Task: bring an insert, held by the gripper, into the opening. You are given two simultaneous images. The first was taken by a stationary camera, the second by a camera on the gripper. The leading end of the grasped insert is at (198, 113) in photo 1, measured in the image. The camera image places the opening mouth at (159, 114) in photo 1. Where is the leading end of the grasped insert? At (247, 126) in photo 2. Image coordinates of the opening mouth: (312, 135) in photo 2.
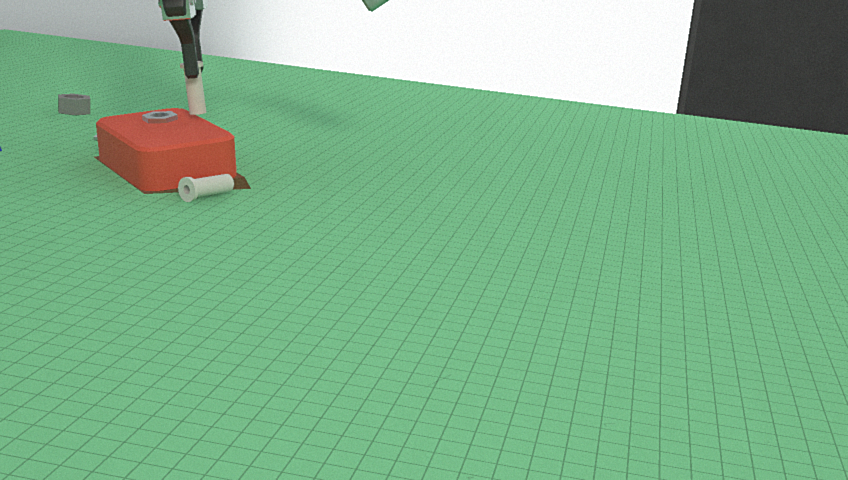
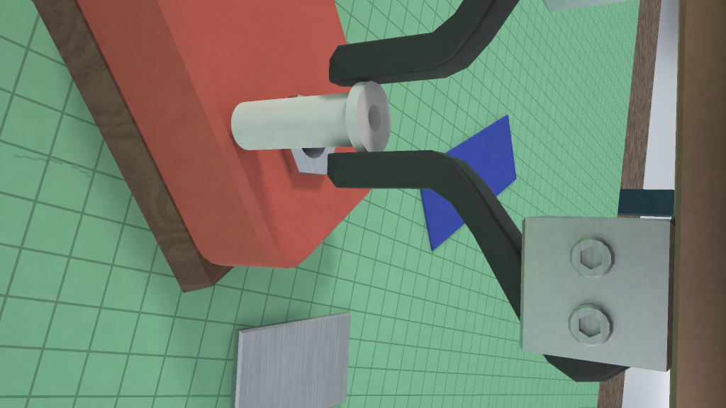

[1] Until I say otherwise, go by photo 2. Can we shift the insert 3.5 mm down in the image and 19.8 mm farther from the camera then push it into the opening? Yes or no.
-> No. Tilt the insert's back end 3° up in the image and 3° closer to the camera, pivoting on its tip. Then make that move, and push it straight in.
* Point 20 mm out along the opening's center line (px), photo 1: (156, 77)
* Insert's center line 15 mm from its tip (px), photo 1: (194, 84)
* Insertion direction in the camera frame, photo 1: [0.00, 0.94, 0.34]
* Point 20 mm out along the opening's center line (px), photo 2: (393, 126)
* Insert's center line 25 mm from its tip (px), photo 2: (366, 118)
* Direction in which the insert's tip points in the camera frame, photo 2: [-0.88, -0.02, 0.48]
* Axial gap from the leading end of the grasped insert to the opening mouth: 0.5 mm
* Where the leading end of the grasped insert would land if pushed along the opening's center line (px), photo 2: (245, 126)
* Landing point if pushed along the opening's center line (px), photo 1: (198, 113)
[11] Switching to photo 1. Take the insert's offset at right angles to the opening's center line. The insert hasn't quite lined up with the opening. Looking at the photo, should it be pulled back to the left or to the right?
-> It should be pulled back to the left.
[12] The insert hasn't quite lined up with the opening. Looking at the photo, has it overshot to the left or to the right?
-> It has overshot to the right.
